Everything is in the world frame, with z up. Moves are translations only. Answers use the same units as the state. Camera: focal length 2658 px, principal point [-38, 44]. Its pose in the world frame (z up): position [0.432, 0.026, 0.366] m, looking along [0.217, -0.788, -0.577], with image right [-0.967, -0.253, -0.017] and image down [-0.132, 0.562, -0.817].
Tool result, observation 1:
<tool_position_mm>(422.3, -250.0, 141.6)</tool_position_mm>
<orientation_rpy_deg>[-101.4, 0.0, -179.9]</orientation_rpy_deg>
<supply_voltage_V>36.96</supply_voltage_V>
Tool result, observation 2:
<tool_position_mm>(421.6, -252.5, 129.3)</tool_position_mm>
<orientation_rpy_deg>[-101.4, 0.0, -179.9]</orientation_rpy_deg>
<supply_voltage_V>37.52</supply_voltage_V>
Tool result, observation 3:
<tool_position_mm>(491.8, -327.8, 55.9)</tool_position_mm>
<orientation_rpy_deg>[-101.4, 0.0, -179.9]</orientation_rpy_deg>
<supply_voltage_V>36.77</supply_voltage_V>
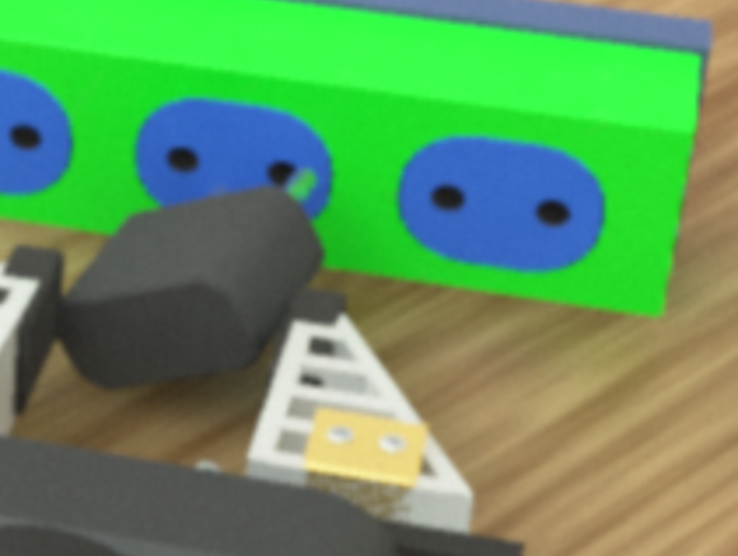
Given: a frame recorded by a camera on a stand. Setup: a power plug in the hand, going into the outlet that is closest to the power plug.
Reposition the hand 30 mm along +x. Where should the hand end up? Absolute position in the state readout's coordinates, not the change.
(521.8, -327.8, 55.9)
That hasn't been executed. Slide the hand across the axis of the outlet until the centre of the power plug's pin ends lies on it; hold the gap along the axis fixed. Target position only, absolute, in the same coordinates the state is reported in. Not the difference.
(498.3, -327.8, 57.0)
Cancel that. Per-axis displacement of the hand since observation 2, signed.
(70.2, -75.3, -73.4)
